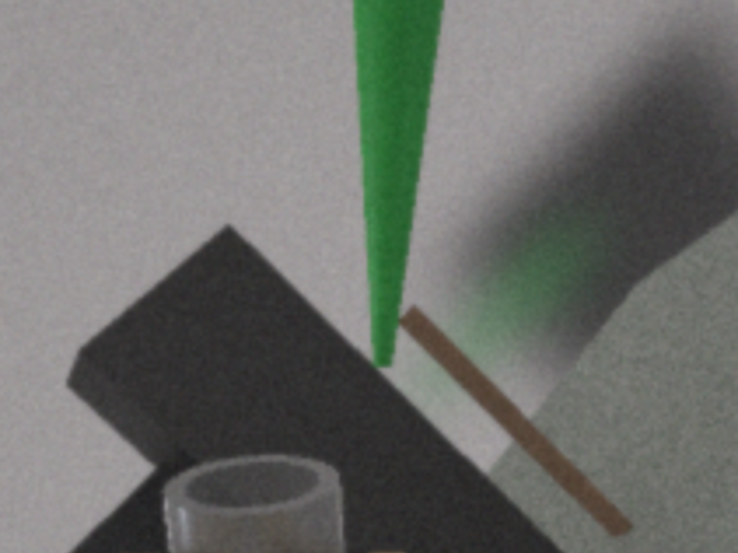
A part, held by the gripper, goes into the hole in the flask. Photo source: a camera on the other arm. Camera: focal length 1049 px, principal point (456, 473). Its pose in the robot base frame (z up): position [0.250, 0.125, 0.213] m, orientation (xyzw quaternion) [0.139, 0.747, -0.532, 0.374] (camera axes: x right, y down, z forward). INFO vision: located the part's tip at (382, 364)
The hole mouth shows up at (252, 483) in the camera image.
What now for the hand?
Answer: Tilt the part's back end 5° left and 4° away from the camera, pivoting on its tip. Shift the part 15.6 mm left and 2.8 mm toward the camera. Then slide it straight in.

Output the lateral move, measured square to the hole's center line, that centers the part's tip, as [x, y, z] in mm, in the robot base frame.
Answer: [9.6, 7.9, 10.0]

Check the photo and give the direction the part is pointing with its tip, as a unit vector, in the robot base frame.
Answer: [0.76, 0.03, -0.65]
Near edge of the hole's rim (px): (249, 506)
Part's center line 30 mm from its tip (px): (394, 86)
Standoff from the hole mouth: 12.2 mm
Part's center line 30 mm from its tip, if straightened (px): (369, 85)
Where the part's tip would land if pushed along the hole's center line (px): (387, 465)
